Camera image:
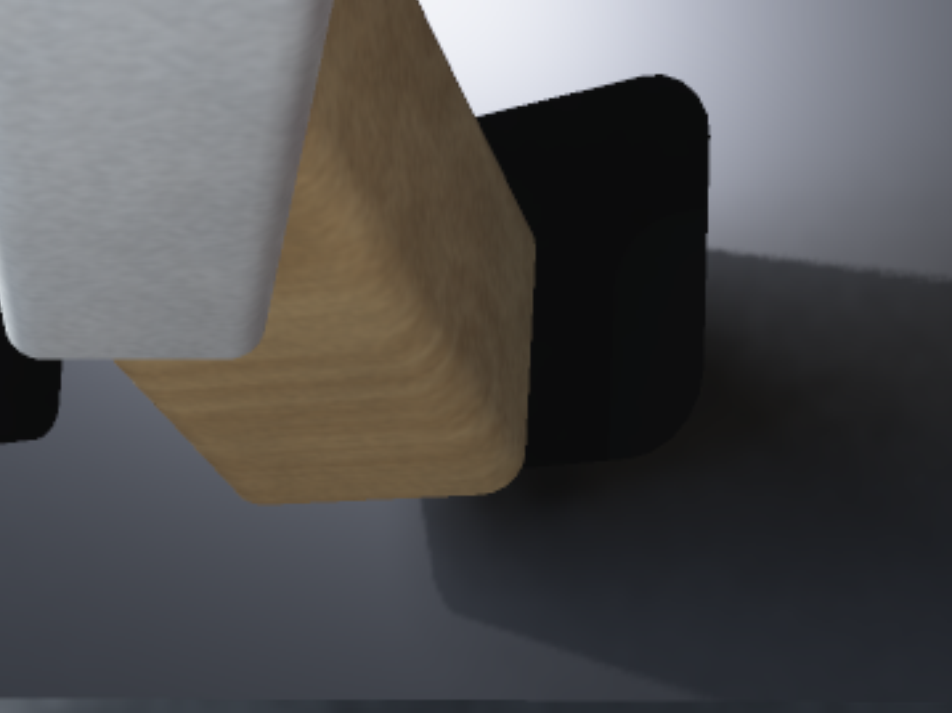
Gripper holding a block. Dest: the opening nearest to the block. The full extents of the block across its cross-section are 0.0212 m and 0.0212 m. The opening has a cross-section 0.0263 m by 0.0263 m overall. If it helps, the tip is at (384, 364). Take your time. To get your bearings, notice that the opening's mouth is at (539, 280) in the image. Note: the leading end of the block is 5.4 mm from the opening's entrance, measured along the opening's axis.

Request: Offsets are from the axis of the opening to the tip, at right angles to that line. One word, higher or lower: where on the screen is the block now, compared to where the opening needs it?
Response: lower

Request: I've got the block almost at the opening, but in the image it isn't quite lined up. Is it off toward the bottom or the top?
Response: bottom
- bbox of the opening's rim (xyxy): [383, 58, 712, 481]

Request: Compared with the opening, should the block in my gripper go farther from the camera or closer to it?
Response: It should go closer to the camera.

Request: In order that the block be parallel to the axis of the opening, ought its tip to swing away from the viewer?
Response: no
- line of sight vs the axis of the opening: 39°

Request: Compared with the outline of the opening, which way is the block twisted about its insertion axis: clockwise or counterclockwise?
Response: It's twisted counterclockwise.

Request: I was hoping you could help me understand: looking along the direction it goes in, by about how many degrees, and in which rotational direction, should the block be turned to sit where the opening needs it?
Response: 5° clockwise
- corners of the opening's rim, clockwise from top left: (401, 134), (712, 58), (701, 451), (383, 481)
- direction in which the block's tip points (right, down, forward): [0.39, 0.37, 0.84]

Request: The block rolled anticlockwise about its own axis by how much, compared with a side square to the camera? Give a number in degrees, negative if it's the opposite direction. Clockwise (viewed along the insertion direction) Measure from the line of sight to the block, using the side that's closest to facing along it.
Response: -34
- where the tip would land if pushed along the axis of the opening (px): (432, 379)
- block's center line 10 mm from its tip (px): (340, 300)

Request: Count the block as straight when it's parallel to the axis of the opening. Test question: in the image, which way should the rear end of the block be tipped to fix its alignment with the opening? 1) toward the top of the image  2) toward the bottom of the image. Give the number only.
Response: 2

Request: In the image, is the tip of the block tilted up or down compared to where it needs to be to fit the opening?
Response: down
